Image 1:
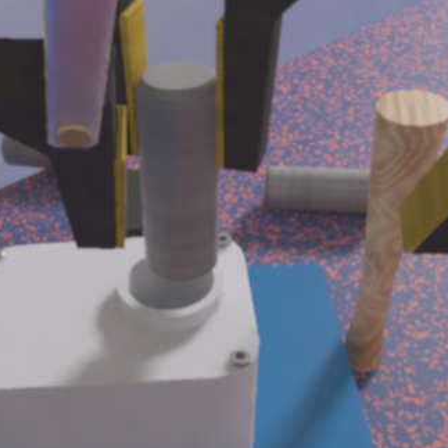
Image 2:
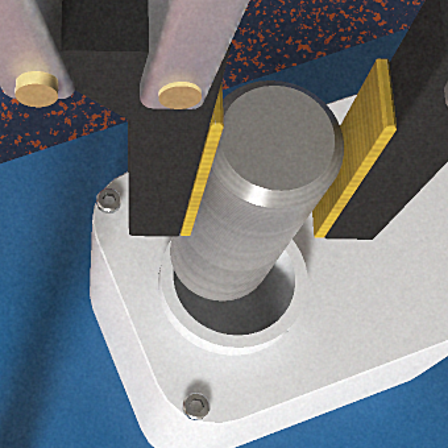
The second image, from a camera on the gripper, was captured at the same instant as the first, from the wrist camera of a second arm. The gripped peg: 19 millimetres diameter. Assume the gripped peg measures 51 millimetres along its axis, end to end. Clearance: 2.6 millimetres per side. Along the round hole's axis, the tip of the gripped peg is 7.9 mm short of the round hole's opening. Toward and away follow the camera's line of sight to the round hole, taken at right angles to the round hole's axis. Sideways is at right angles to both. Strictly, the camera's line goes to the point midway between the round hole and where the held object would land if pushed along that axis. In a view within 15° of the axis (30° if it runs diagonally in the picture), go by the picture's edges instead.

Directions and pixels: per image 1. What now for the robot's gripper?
Tilt the gripped peg's back end 4 degrees nearer to the camera, pivoting on its tip. Move the gripped peg 3.4 mm to the left and 2.8 mm further from the camera. Then push it straight in.
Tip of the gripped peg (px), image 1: (181, 263)
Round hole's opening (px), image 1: (169, 279)
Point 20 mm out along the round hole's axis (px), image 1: (166, 221)
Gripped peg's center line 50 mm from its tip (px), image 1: (178, 80)
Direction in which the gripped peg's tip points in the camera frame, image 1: [0.07, 0.76, 0.64]
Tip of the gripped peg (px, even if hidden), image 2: (218, 255)
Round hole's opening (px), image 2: (234, 276)
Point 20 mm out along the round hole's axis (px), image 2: (252, 237)
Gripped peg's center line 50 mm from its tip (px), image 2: (275, 141)
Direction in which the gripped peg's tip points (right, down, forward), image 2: [0.00, 0.26, 0.97]
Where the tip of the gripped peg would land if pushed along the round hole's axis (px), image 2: (212, 270)
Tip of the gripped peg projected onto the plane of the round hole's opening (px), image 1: (182, 285)
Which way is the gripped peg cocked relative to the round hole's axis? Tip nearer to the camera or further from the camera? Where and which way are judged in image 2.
Further
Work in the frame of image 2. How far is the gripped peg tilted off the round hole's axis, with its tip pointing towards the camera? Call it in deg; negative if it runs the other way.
-3
